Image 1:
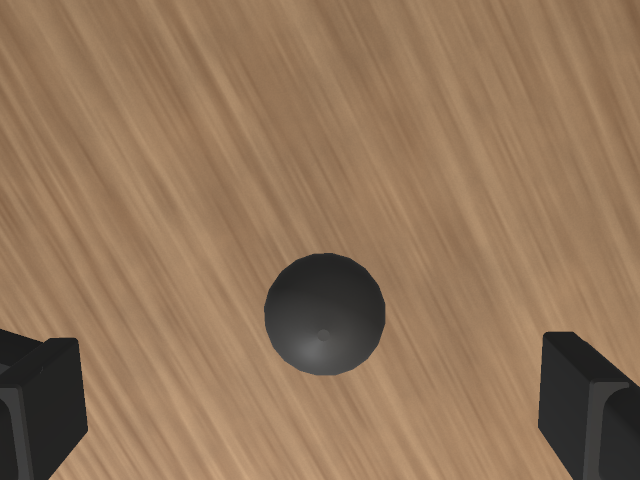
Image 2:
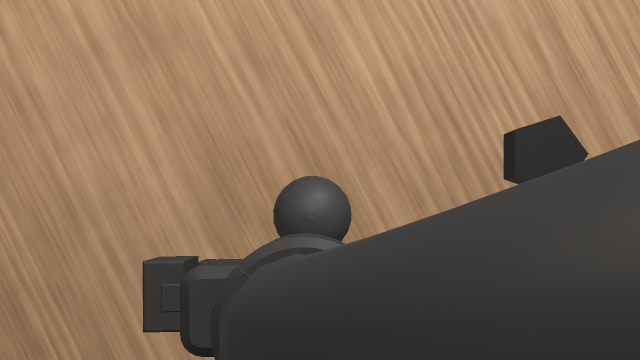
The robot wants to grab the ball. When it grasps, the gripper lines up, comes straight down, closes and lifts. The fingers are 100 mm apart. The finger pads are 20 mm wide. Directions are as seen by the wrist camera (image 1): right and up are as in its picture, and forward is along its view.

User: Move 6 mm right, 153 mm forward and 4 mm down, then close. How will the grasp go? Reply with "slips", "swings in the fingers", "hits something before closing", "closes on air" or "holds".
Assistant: holds
